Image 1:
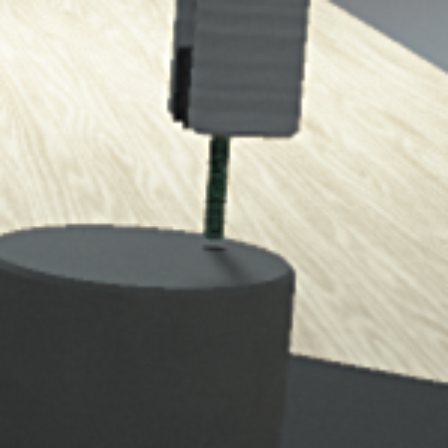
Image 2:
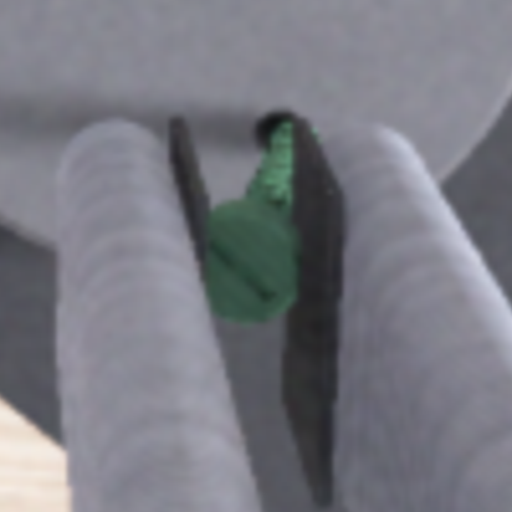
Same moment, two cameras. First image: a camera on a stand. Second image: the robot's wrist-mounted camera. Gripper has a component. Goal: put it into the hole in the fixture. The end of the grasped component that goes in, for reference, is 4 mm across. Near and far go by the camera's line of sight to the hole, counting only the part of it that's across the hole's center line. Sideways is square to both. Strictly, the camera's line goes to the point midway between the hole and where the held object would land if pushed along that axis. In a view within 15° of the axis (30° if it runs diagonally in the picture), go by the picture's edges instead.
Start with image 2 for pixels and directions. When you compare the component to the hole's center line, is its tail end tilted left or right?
Left
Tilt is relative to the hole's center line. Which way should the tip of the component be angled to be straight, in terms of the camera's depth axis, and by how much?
Toward the camera, 11°
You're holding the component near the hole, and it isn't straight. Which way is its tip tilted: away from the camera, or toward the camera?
away
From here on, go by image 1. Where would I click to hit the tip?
[213, 235]
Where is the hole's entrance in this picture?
[213, 248]
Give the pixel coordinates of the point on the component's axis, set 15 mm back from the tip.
[218, 163]
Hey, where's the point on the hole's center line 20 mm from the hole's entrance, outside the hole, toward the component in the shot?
[222, 142]
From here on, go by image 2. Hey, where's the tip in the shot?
[297, 145]
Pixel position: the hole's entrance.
[280, 135]
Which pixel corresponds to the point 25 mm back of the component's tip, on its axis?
[251, 247]
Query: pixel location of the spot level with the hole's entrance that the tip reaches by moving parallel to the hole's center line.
[293, 134]
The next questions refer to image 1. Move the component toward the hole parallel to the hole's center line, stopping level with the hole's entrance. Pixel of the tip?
[212, 247]
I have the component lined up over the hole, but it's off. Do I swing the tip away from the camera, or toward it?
Toward the camera.
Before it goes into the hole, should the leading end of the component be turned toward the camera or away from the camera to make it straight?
toward
